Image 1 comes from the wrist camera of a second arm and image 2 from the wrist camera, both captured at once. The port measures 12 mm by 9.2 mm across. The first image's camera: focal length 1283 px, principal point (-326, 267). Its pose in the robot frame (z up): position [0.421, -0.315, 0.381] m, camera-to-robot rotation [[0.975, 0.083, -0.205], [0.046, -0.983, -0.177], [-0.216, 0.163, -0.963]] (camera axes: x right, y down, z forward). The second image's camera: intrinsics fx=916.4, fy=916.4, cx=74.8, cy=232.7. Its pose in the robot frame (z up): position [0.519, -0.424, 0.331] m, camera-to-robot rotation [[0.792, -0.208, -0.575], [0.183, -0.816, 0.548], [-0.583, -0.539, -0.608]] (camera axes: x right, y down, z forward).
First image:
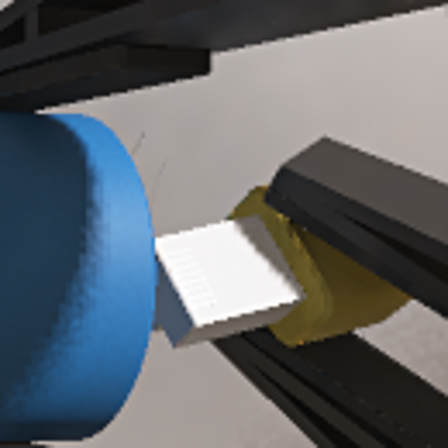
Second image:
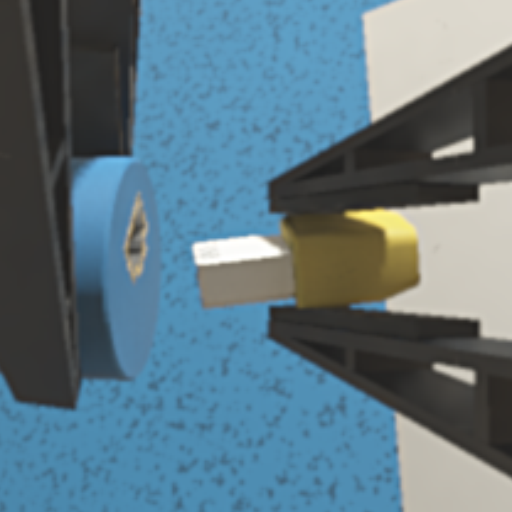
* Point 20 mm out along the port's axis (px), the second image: (254, 238)
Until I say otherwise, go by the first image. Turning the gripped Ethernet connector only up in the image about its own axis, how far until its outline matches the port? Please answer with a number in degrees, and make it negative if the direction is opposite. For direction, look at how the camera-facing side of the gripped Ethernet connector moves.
-32
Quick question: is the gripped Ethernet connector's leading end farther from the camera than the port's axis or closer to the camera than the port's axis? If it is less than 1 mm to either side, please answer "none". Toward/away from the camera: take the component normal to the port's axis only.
Farther
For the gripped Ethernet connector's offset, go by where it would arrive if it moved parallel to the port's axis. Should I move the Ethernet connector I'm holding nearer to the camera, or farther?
I should move it nearer.
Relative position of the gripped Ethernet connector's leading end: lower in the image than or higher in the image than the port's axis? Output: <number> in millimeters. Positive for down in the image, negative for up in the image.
4.9
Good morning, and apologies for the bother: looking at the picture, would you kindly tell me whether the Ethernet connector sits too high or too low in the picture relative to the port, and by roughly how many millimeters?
Too low, by 4.9 mm
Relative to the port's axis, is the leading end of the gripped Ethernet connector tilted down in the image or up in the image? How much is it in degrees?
Down, 13°
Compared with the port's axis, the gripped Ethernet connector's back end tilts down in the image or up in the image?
Up
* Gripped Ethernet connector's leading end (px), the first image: (161, 295)
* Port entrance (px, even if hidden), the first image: (91, 251)
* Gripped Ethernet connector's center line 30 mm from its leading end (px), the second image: (382, 251)
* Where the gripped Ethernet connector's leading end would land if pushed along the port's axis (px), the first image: (77, 293)
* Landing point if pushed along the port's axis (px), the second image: (134, 272)
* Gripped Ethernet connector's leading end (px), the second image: (197, 273)
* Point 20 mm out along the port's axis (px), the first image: (250, 254)
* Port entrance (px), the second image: (136, 238)
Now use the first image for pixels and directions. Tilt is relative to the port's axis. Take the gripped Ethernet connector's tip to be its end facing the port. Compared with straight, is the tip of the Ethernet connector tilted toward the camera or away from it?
The tip is tilted 3° toward the camera.
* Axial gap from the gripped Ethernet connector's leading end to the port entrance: 10.8 mm
